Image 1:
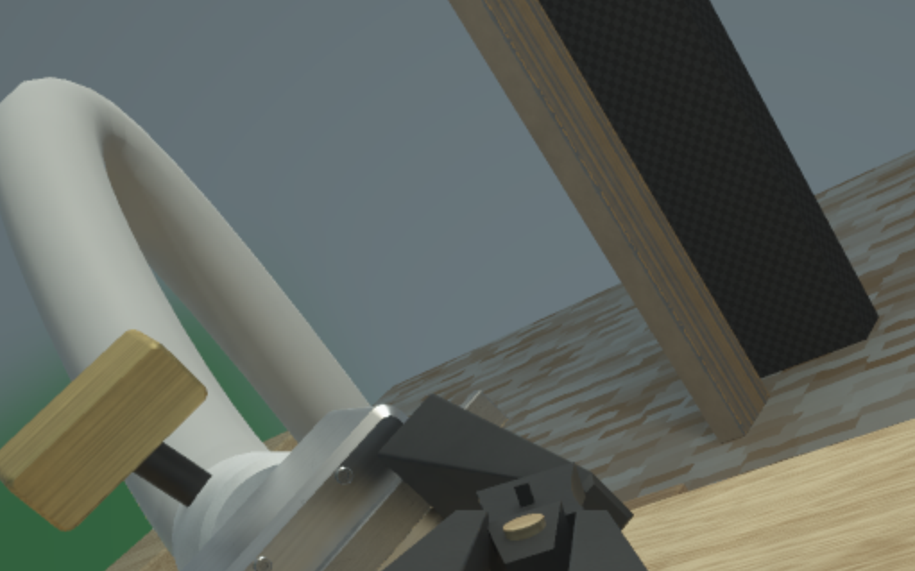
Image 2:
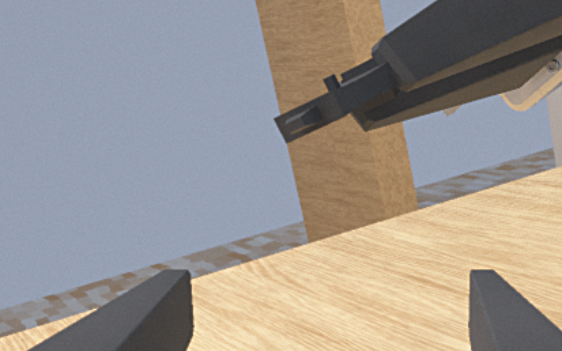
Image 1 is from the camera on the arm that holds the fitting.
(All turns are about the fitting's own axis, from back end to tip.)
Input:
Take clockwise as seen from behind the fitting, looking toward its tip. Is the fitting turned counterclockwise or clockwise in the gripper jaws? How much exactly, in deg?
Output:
Counterclockwise, 17 degrees
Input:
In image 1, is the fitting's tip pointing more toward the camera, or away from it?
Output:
Away
